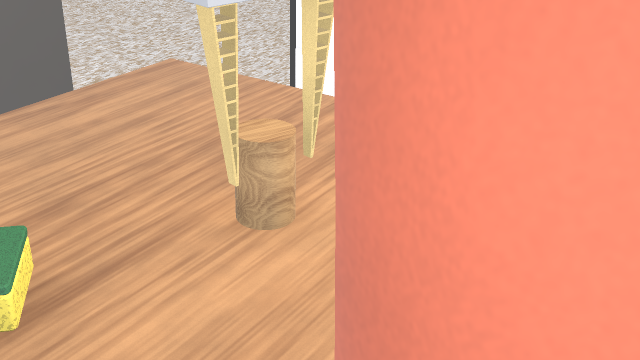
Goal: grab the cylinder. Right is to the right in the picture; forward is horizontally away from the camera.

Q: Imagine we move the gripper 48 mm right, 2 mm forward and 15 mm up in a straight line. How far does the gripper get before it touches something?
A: All the way
